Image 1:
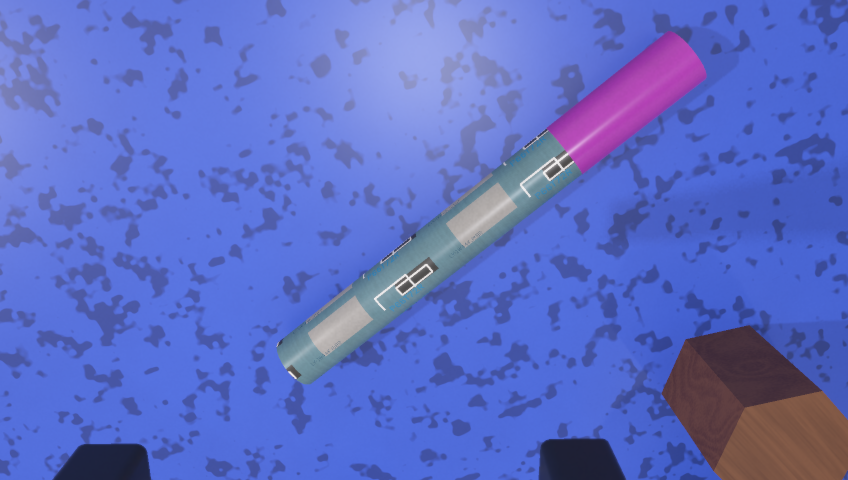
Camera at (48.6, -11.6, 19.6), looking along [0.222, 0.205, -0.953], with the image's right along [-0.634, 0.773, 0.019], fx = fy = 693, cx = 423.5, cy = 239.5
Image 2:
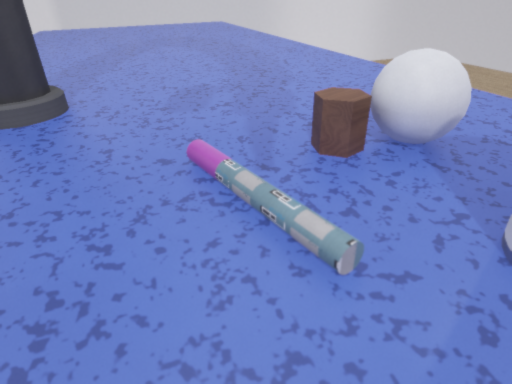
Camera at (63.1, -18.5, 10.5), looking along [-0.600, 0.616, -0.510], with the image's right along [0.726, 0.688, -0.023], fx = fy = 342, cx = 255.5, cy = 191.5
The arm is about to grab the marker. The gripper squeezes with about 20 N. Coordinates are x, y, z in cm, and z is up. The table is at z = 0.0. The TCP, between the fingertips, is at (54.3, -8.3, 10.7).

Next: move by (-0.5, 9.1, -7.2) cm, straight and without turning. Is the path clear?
No
